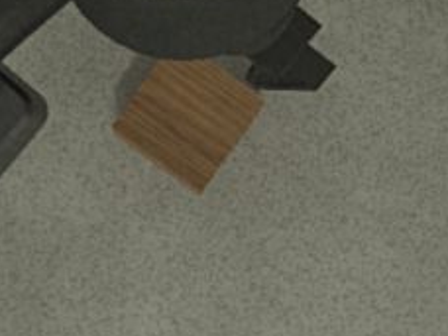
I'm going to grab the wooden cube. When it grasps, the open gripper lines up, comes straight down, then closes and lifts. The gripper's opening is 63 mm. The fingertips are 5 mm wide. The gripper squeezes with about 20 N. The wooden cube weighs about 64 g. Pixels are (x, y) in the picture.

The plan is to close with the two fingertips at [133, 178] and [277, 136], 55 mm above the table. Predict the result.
The fingers miss it, and close on air.
